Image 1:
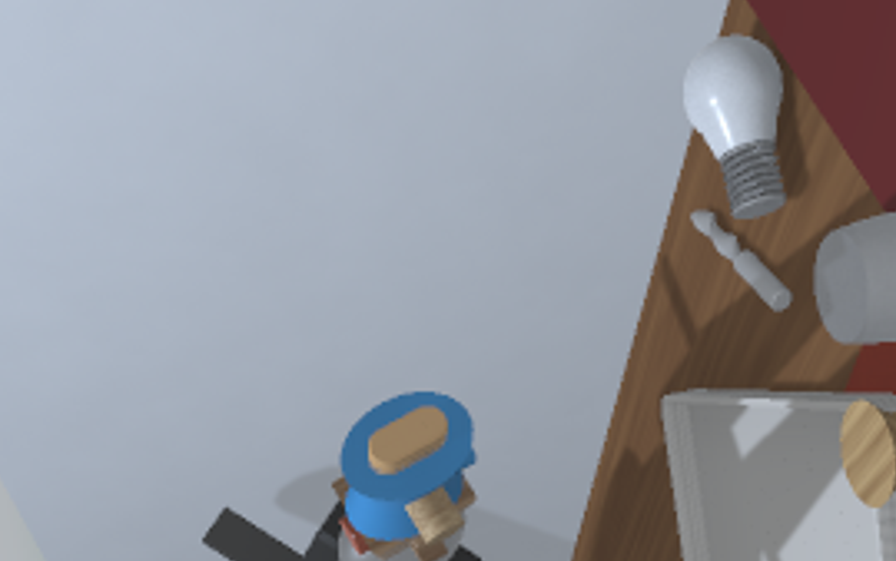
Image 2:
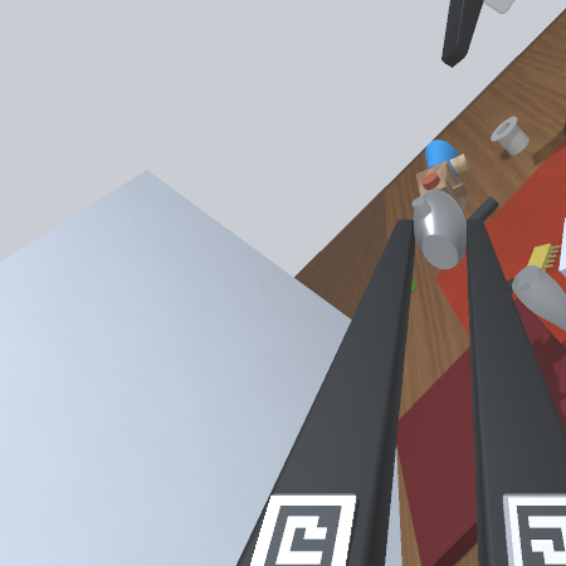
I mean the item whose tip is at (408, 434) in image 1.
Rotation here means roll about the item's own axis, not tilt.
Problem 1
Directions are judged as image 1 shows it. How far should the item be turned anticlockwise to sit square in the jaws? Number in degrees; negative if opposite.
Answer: 26
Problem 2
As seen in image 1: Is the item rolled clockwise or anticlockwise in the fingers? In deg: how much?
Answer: 26° clockwise
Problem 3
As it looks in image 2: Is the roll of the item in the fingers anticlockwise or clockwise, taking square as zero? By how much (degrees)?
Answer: 26° anticlockwise
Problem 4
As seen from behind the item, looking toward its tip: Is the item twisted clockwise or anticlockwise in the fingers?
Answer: anticlockwise
